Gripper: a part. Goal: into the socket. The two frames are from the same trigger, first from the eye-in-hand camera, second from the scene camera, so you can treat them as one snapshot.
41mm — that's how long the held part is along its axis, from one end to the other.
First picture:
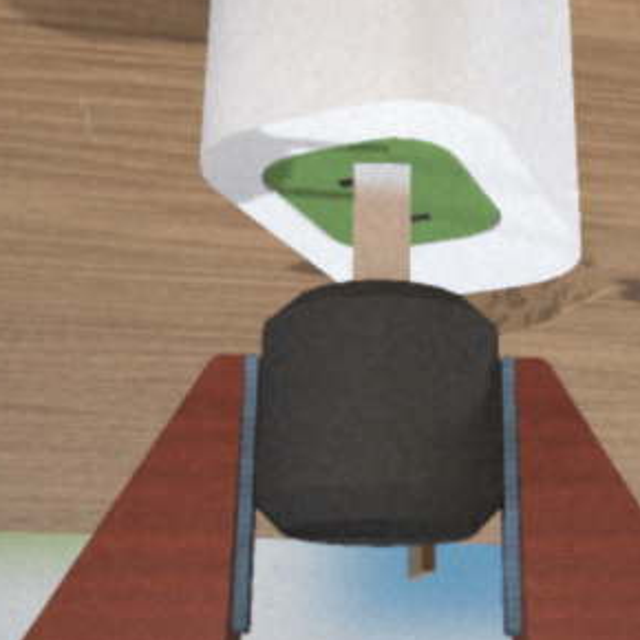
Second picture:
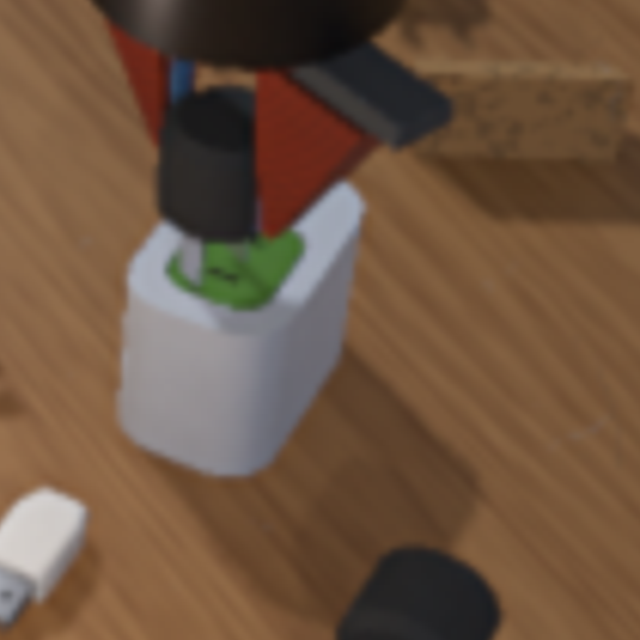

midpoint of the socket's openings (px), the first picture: (386, 200)
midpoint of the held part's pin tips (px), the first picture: (382, 188)
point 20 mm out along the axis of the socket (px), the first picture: (384, 353)
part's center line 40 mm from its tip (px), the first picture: (378, 528)
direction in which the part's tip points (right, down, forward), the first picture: [0.00, -0.95, 0.31]
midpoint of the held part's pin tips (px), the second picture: (213, 266)
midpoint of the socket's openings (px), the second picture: (236, 257)
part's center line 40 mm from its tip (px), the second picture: (229, 119)
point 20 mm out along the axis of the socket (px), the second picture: (244, 186)
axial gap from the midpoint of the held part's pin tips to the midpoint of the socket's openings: 1.7 mm
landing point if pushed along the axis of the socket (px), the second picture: (212, 272)
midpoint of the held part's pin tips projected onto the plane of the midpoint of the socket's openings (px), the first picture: (382, 175)
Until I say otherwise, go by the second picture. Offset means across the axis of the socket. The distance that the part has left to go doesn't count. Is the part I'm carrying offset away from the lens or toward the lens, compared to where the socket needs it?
It's offset toward the lens.
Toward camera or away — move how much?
5.3 mm away from the camera.
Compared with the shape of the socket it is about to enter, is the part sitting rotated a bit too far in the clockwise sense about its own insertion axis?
Yes
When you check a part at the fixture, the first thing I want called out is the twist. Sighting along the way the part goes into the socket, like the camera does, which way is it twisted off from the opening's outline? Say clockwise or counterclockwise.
clockwise
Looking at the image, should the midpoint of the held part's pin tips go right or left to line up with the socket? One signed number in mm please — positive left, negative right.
-4.6
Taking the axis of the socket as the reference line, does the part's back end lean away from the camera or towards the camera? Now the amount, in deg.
0 deg
